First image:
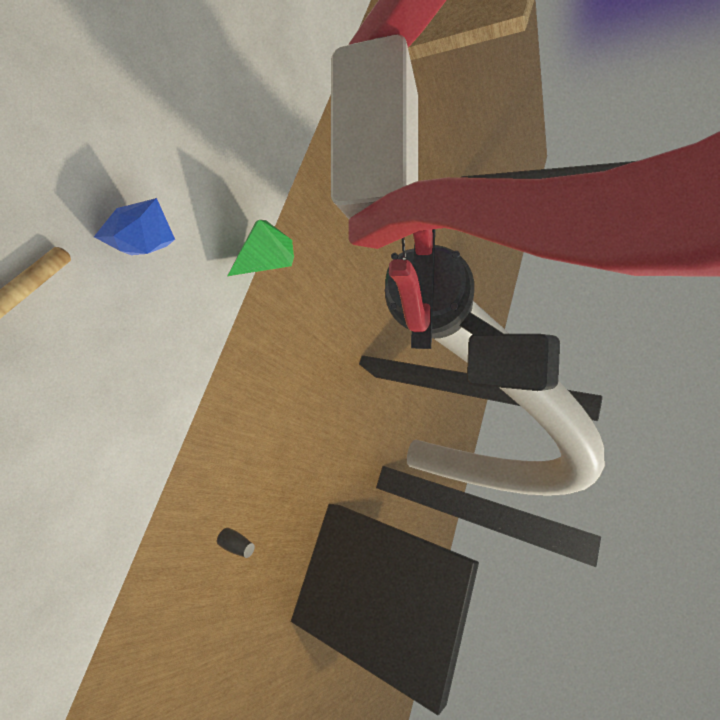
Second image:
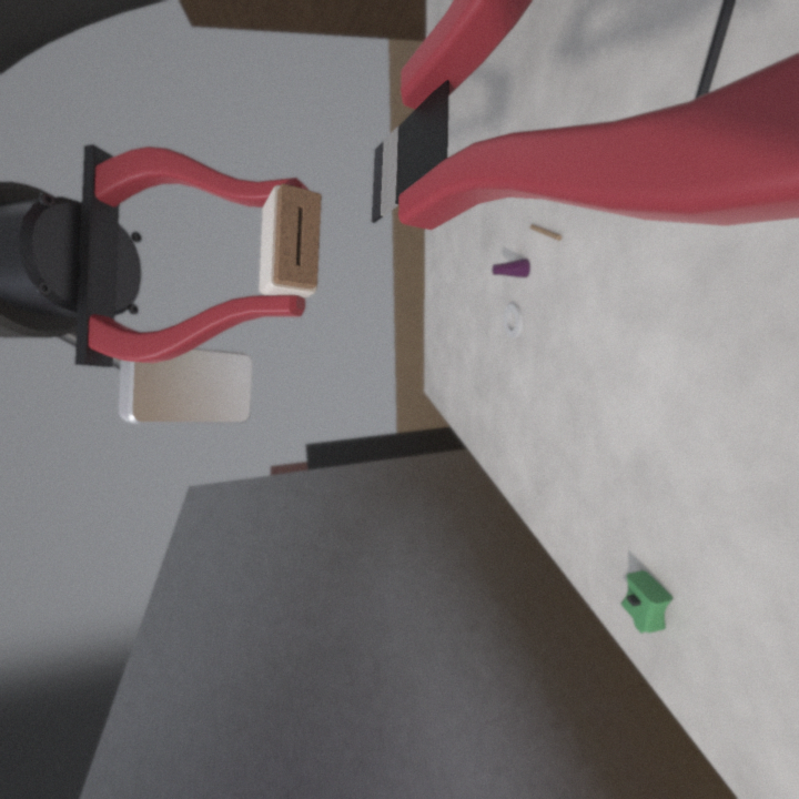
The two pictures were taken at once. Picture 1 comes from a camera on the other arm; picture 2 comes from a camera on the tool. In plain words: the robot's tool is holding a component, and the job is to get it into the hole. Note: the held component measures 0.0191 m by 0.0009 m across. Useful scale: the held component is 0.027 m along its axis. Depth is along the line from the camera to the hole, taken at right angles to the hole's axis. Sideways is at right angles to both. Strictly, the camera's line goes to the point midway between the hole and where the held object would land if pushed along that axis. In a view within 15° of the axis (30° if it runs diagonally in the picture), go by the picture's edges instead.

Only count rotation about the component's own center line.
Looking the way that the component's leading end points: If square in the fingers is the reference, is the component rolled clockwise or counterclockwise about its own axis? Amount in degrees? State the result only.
6 degrees clockwise
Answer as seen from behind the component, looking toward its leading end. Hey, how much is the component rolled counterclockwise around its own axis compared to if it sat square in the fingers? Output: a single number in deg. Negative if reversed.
-6
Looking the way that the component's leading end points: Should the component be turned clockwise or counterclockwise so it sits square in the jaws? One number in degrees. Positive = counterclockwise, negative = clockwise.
6
